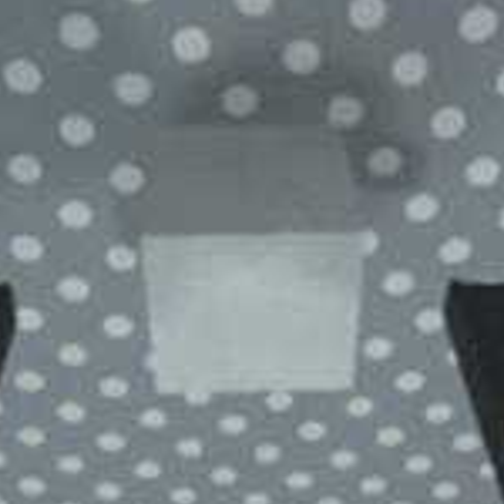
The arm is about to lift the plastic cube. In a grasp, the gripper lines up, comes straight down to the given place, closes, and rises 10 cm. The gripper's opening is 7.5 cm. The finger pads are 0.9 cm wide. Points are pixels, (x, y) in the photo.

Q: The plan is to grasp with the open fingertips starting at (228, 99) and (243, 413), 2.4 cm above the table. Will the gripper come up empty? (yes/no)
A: no
